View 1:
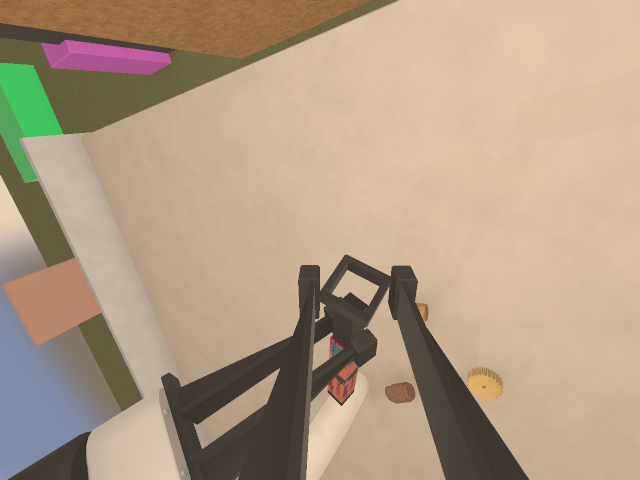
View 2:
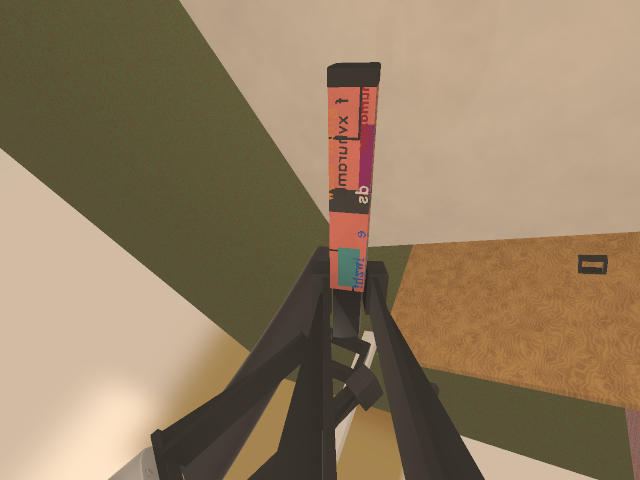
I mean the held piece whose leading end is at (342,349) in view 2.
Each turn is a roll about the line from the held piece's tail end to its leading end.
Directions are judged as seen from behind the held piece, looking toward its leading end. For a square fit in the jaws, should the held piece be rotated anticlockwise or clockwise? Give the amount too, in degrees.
anticlockwise, 31 degrees
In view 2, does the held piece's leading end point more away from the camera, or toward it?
toward
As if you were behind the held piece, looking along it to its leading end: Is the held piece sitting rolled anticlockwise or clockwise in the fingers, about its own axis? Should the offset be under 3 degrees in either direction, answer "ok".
clockwise
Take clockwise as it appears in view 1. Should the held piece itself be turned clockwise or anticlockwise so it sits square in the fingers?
anticlockwise
